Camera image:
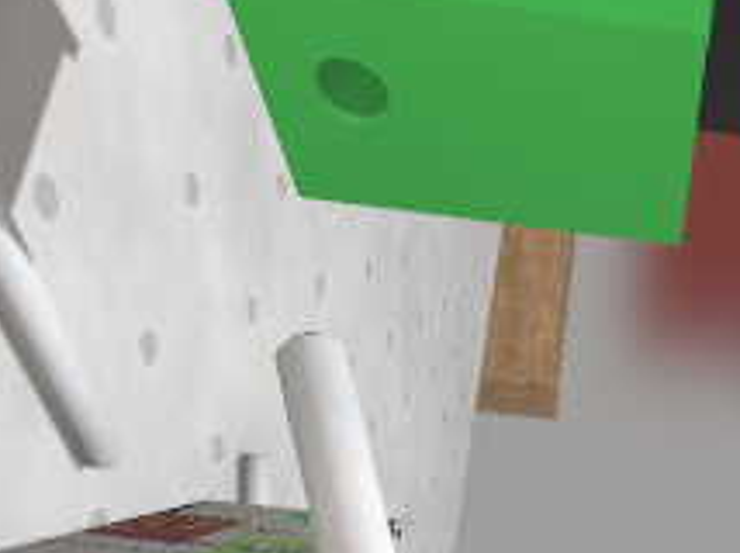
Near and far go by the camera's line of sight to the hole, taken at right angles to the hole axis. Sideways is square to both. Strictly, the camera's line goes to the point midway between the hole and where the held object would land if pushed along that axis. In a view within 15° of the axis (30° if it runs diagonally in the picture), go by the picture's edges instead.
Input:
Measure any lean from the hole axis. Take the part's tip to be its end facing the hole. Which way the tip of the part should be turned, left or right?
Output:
It should be turned to the right.
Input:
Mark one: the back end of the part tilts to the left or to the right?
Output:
right
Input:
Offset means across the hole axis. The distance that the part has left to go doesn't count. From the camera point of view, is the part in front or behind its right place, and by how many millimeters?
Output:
In front, 2 mm
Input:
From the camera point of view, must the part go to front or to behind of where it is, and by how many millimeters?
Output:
To behind, 2 mm
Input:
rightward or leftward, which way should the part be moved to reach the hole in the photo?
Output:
leftward
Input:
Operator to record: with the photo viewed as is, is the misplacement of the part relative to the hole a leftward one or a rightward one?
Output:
Rightward
